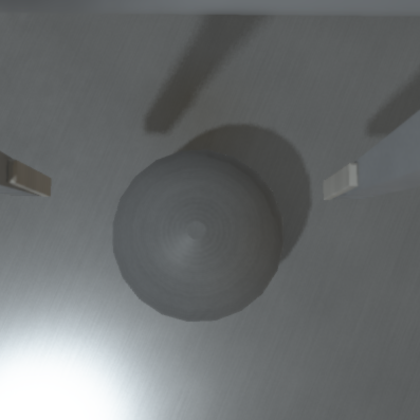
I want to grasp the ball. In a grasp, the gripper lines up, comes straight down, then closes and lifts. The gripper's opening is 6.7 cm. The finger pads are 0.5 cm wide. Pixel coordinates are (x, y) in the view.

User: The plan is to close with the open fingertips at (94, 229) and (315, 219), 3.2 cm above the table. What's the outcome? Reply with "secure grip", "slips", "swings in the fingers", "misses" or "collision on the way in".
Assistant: secure grip
